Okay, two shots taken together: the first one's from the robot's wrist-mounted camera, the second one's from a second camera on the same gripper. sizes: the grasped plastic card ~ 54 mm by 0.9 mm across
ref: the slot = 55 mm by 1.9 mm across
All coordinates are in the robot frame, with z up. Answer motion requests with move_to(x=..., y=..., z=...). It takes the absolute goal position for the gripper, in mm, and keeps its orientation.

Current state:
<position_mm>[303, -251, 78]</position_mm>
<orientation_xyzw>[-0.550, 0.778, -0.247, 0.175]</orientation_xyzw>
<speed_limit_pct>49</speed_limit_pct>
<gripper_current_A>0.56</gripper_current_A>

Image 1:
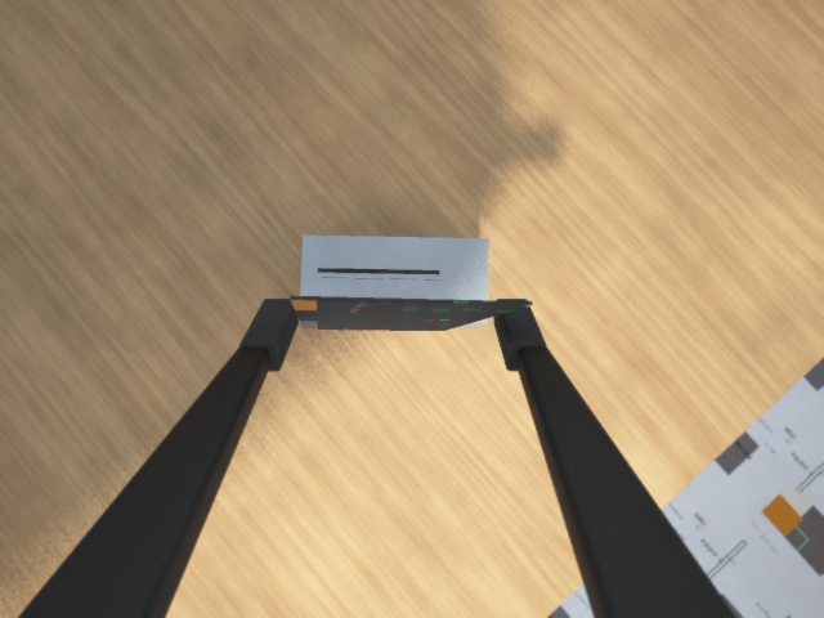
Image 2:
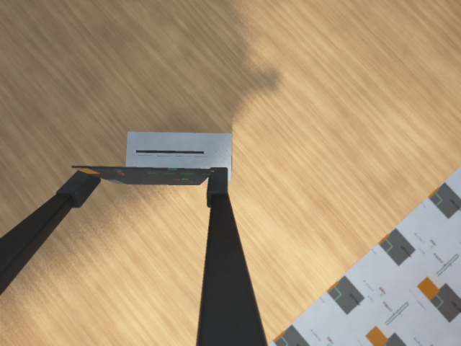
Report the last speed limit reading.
49%

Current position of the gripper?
[303, -251, 78]

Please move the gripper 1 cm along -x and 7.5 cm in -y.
move_to(x=293, y=-326, z=78)
